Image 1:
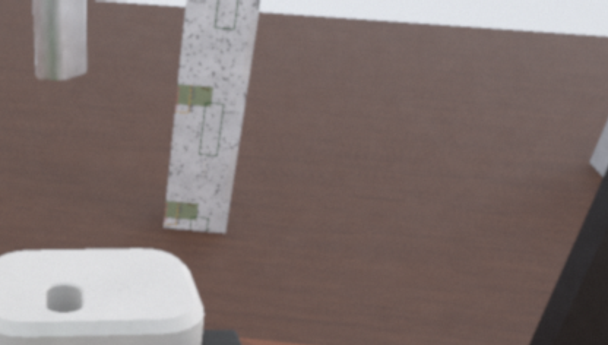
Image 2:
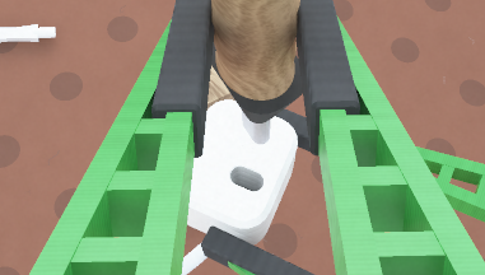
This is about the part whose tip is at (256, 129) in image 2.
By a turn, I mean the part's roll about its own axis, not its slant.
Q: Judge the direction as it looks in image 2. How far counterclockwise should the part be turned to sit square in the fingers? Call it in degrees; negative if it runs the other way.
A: -31
